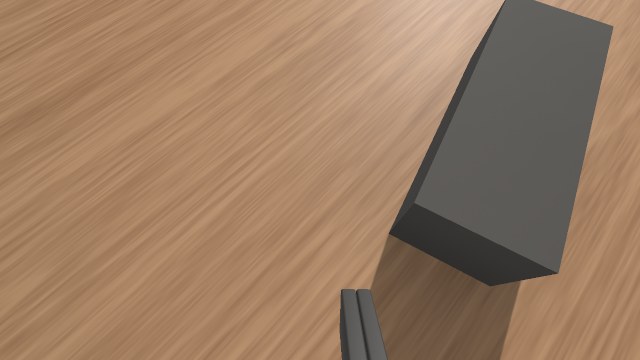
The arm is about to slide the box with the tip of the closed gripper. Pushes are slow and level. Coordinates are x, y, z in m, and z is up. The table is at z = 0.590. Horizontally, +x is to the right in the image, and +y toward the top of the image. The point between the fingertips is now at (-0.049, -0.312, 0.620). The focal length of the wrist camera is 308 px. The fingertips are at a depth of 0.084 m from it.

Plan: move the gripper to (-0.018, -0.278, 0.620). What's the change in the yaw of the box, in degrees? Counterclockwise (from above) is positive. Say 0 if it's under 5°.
0

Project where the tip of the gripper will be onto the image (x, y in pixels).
(448, 193)

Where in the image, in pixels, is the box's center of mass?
(500, 130)

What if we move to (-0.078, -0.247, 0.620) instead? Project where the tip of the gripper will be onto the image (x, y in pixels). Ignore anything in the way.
(264, 113)

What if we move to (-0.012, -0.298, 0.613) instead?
(466, 262)

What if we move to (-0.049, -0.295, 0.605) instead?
(348, 257)

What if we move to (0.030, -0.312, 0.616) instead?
(627, 309)
